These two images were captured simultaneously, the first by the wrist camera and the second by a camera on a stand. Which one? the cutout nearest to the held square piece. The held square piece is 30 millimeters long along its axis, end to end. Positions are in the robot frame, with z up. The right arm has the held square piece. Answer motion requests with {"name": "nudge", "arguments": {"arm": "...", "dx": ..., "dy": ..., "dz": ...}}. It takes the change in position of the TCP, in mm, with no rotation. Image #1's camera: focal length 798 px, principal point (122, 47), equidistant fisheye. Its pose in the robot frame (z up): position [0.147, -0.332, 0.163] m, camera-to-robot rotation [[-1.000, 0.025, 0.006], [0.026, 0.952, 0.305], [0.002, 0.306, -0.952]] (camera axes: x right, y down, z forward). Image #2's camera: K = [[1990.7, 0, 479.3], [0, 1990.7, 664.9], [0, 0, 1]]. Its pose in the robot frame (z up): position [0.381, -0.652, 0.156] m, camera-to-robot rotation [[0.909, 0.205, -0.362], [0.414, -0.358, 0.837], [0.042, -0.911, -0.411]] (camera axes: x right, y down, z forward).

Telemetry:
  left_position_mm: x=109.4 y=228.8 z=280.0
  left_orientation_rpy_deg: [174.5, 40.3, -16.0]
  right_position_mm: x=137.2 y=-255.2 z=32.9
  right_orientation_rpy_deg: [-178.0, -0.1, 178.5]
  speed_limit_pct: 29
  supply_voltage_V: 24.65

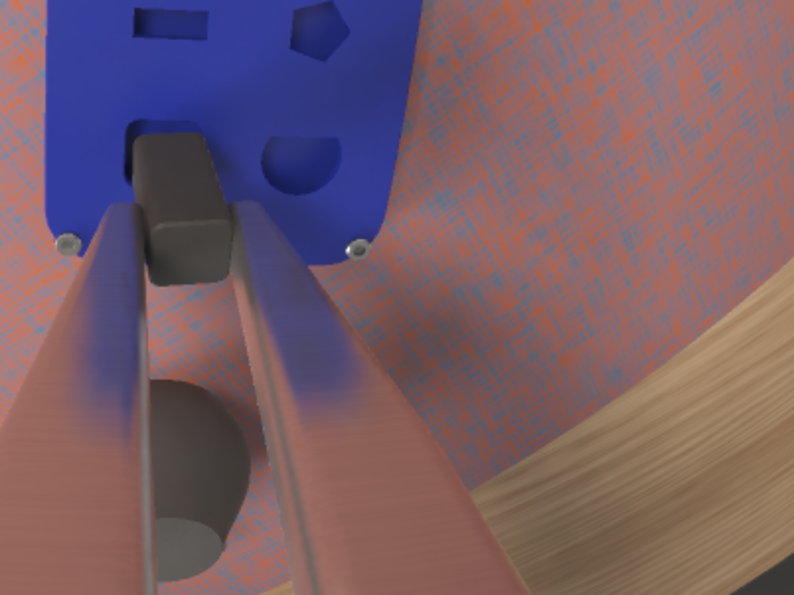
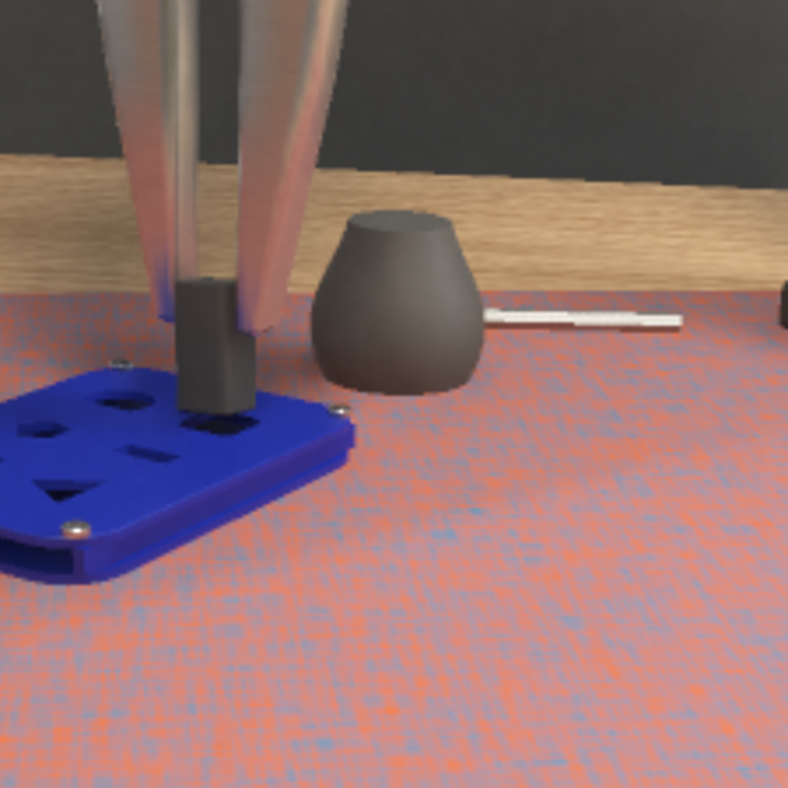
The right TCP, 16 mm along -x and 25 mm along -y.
{"name": "nudge", "arguments": {"arm": "right", "dx": -16.0, "dy": -25.0, "dz": 0.0}}
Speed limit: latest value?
29%
